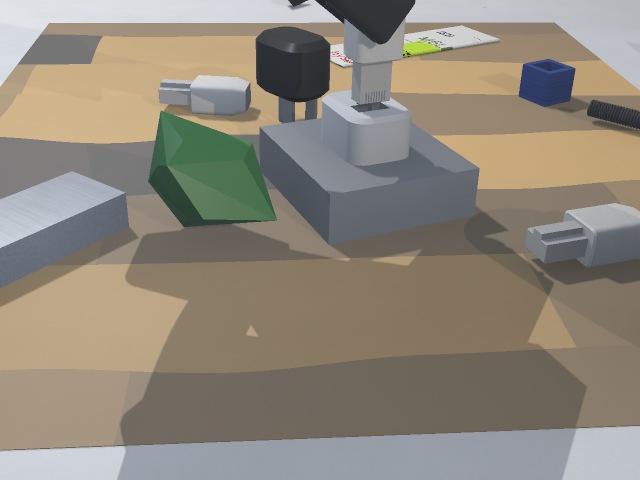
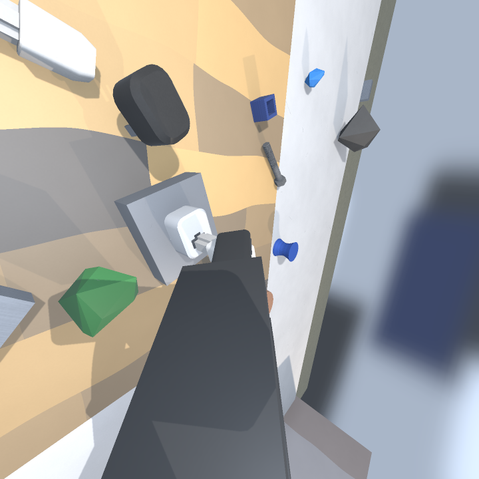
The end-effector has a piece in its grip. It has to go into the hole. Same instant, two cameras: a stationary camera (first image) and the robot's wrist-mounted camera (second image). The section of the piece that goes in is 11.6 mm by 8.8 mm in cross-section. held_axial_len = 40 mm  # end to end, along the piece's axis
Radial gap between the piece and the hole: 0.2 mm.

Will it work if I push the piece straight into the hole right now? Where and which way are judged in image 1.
Yes. It's lined up and straight, so guide it straight in.
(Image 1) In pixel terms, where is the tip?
(370, 99)
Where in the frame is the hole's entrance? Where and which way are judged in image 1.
(369, 107)
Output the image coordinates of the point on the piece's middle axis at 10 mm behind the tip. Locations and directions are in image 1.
(372, 71)
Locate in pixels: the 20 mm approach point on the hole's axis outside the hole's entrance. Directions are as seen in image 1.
(372, 50)
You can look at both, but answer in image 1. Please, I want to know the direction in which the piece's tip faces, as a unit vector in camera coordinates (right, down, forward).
[-0.02, 0.87, 0.48]
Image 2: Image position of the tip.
(201, 241)
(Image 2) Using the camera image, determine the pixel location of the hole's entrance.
(199, 240)
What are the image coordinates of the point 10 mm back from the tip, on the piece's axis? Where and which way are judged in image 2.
(211, 245)
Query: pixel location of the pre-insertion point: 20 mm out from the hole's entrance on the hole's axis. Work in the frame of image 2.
(219, 248)
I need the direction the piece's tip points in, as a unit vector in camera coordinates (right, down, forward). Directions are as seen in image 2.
[-0.76, -0.23, 0.61]
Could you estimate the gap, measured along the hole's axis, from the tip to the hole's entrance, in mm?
2.6
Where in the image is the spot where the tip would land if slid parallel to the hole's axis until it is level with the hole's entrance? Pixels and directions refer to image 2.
(199, 240)
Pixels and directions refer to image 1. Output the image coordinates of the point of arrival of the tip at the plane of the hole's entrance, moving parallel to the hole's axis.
(370, 107)
